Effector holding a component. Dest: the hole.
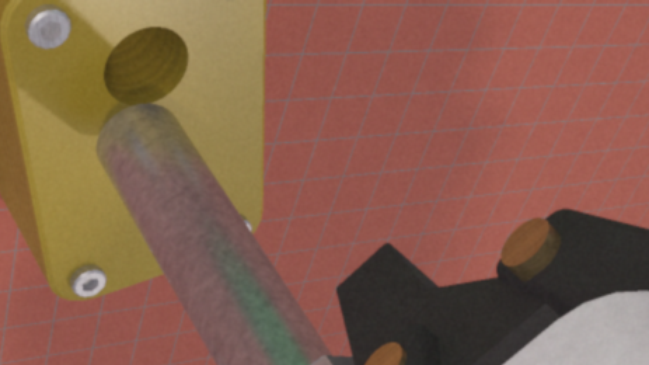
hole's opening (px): (146, 67)
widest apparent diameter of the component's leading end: 88 px
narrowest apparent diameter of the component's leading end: 67 px
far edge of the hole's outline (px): (165, 96)
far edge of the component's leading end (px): (157, 167)
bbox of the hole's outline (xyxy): [103, 26, 188, 105]
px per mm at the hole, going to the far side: 6.1
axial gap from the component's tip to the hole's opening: 6.0 mm
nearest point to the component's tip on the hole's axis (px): (166, 94)
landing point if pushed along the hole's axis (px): (120, 113)
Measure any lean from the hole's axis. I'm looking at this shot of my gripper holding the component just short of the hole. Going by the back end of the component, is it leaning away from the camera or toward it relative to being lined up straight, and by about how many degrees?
Toward the camera, 2°
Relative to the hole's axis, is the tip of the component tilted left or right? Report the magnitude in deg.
right, 1 deg
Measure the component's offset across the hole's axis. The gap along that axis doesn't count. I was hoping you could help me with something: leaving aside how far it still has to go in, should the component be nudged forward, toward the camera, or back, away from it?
forward
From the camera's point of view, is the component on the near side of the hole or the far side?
The far side.
